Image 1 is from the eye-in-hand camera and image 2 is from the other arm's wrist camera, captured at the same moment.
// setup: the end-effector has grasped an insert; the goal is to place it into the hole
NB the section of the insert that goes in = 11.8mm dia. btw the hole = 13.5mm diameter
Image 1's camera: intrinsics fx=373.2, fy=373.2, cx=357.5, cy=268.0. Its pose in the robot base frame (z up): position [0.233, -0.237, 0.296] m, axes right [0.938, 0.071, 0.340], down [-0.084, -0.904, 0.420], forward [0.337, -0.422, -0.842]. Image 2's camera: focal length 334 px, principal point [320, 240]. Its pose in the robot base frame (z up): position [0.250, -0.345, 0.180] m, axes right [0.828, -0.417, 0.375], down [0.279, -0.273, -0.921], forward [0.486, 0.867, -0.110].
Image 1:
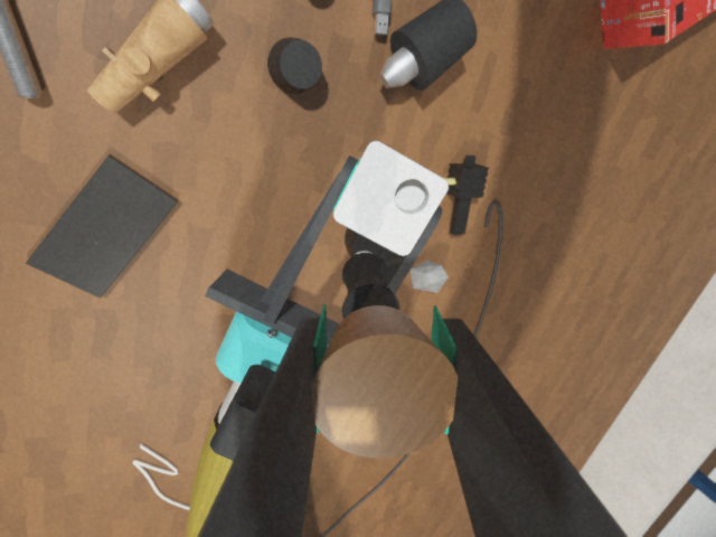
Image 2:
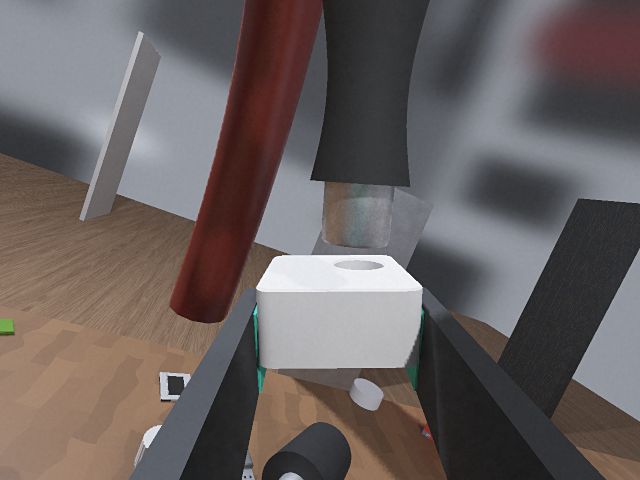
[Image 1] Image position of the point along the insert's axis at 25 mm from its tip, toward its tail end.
[368, 291]
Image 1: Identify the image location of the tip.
[363, 265]
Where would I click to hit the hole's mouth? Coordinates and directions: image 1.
[412, 196]
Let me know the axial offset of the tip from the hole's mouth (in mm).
11.2
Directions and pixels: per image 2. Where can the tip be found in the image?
[354, 241]
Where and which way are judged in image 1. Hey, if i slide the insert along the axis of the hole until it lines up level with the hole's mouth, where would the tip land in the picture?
[363, 257]
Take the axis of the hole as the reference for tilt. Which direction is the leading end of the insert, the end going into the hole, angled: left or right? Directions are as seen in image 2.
left
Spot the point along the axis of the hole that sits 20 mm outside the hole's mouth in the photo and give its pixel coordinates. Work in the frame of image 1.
[419, 203]
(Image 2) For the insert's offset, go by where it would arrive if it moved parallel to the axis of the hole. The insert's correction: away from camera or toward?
Away from the camera.
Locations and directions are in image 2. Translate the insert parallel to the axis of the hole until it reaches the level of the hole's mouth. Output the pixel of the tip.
[353, 302]
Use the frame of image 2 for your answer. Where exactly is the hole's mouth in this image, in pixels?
[358, 263]
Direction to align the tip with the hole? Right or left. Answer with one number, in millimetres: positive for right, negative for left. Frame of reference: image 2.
1.0
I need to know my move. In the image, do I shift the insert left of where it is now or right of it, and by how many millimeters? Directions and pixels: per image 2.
Right of it, 1.0 mm
